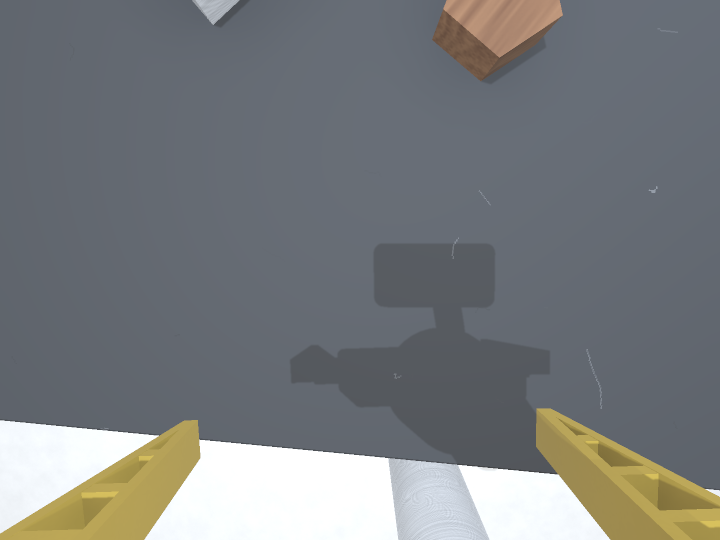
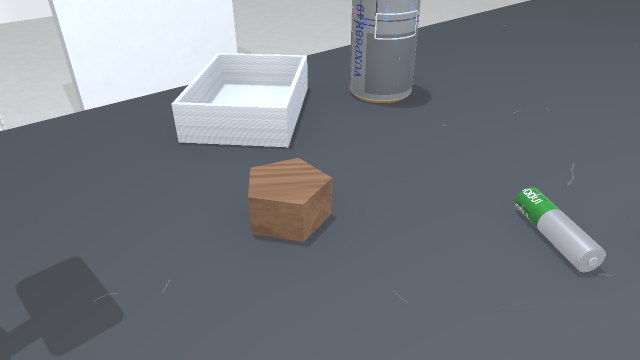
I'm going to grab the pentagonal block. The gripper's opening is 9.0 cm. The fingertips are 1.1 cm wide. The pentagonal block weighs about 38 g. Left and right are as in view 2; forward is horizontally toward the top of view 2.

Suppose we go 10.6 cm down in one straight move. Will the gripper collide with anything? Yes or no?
No
